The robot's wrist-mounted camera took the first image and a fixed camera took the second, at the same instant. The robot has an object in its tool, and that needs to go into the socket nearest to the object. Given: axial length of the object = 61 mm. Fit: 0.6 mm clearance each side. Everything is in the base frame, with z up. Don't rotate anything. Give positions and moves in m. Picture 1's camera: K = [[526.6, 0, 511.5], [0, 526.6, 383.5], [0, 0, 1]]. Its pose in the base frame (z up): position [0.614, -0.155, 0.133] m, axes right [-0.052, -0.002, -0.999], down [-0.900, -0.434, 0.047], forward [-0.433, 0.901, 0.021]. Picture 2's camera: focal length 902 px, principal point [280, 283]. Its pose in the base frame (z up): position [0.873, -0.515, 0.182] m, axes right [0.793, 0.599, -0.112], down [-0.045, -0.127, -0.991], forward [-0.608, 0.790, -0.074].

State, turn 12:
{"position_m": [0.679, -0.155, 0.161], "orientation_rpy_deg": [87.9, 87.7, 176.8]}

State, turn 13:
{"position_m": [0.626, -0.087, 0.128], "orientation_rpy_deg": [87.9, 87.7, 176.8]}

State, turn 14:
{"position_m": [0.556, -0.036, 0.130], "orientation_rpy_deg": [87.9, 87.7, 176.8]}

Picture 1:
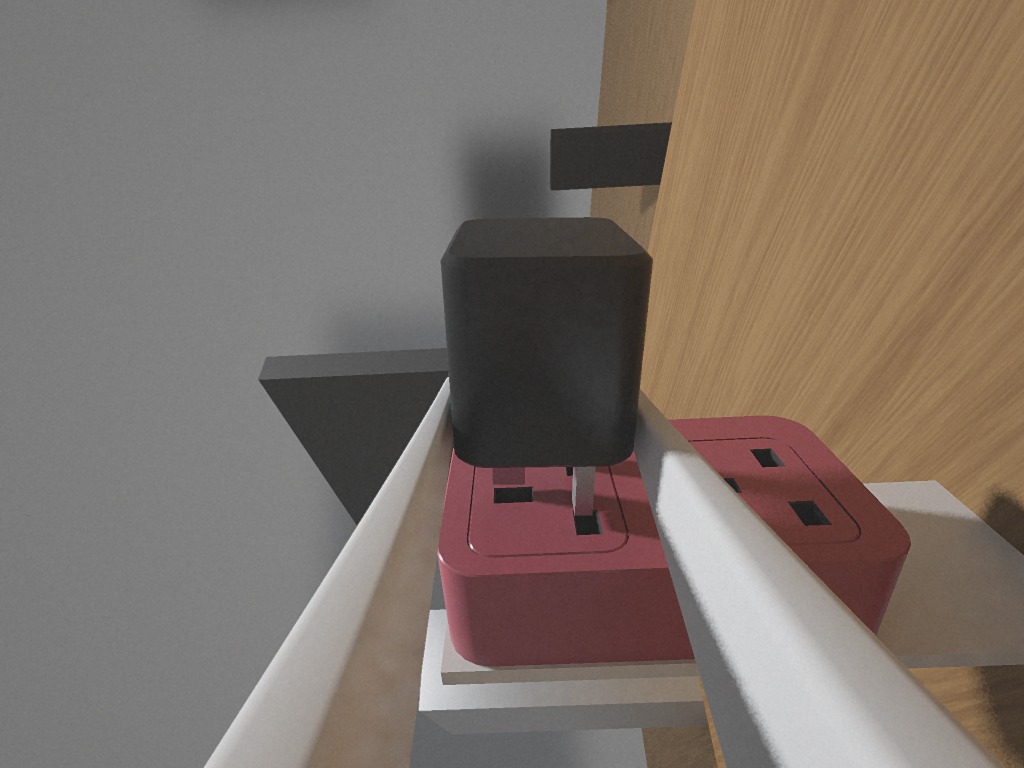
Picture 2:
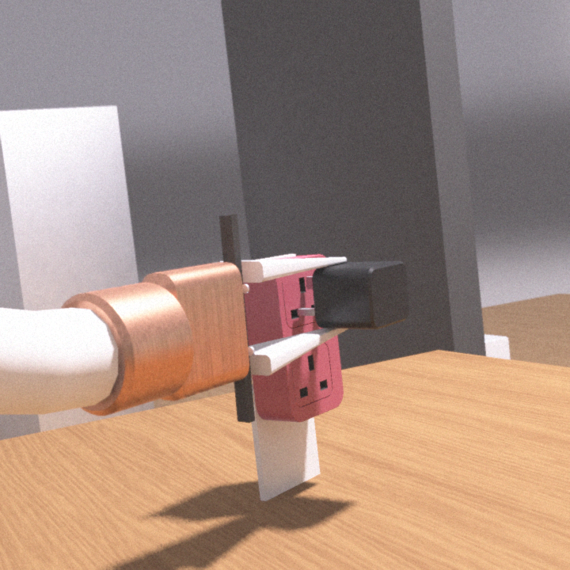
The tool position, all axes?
[0.556, -0.036, 0.130]
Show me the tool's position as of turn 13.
[0.626, -0.087, 0.128]
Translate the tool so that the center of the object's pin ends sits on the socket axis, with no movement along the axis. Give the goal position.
[0.556, -0.038, 0.129]
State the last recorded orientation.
[87.9, 87.7, 176.8]
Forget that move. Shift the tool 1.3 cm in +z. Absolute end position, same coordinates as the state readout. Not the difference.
[0.556, -0.036, 0.143]
